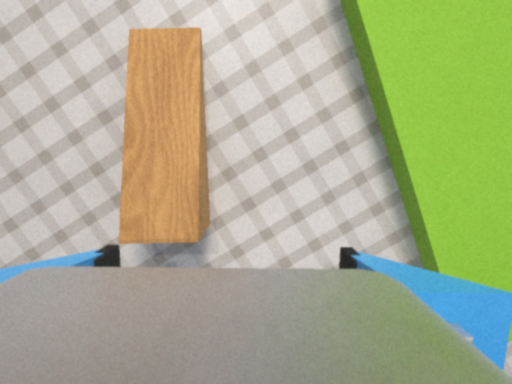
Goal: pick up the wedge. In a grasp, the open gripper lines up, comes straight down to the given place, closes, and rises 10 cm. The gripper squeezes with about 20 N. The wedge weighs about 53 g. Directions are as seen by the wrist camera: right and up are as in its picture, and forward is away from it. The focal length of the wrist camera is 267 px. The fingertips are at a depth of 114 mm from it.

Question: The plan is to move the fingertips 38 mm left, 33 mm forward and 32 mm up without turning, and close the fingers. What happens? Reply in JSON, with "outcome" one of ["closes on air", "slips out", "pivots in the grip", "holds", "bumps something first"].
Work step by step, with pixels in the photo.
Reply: Open fingertips: (81, 188) and (250, 190)
Their height above the table: 18 mm
Way in: clear.
The fingers overlap it by 13 mm from their tips.
Width at the pads: 39 mm
Once gripped, the pads press on it head-on.
Weight: about 53 g
Center of mass: (168, 159), 17 mm horizontally from the middle of where it's gripped
The pads can hold that.
Answer: {"outcome": "holds"}
